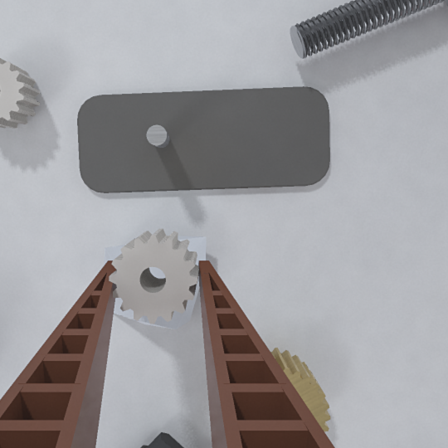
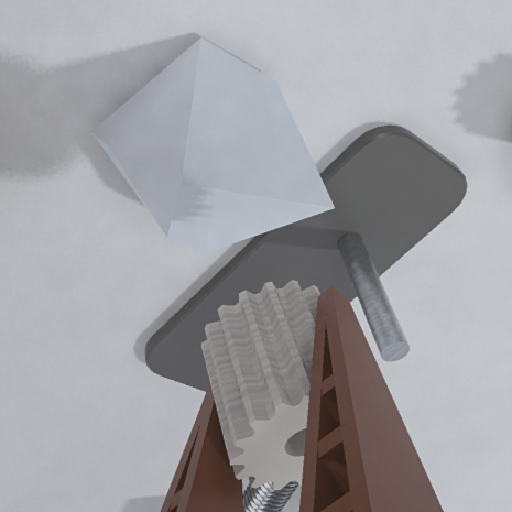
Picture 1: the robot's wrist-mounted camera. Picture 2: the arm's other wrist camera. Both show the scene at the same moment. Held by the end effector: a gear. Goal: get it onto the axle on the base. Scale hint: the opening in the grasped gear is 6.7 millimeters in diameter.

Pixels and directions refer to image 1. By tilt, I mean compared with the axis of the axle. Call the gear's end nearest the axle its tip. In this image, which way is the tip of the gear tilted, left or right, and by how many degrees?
Right, 3 degrees

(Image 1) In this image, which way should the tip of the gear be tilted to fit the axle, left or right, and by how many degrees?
Left, 3 degrees

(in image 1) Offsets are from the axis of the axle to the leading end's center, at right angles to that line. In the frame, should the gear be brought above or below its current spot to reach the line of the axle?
Above

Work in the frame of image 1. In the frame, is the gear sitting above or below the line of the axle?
Below

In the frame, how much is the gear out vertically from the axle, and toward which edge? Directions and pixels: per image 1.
38.6 mm, toward the bottom edge

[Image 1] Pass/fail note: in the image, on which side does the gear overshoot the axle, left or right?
Right

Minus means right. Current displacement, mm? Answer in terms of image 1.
-1.6 mm

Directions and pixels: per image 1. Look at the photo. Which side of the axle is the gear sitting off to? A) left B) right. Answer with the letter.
B

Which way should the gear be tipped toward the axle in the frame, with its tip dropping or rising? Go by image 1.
rising

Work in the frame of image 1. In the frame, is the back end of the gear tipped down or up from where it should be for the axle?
up

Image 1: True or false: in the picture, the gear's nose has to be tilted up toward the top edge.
True
